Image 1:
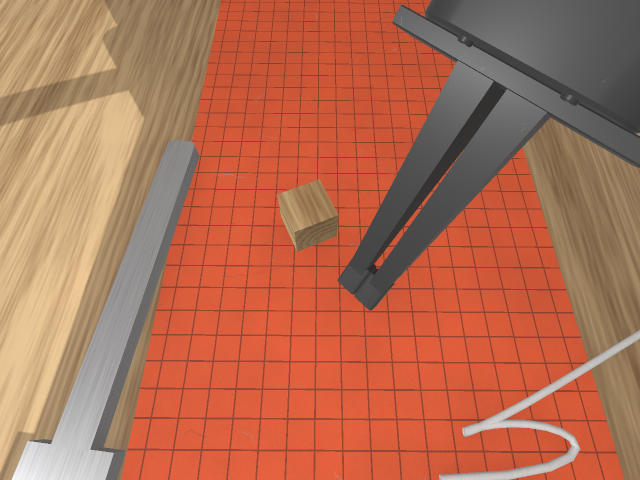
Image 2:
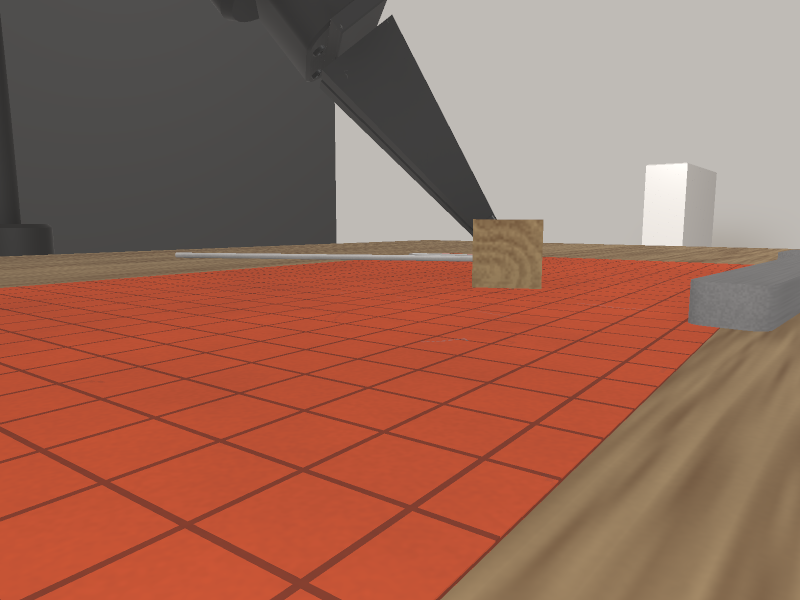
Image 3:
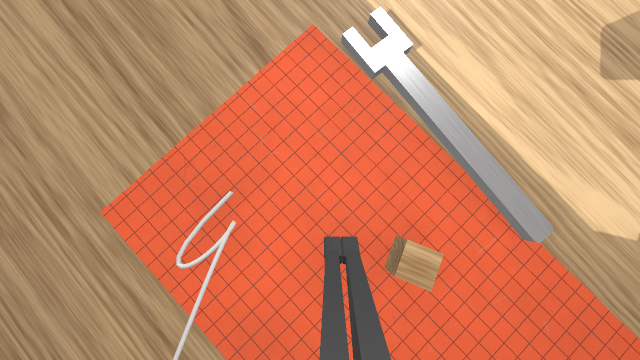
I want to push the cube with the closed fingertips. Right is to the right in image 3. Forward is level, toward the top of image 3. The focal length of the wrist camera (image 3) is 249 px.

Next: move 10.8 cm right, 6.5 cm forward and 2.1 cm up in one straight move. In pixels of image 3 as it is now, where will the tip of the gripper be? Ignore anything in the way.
(525, 131)

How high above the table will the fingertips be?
3.2 cm

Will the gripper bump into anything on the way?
No.

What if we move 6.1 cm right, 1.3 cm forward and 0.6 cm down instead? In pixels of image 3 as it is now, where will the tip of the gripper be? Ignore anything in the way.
(430, 219)
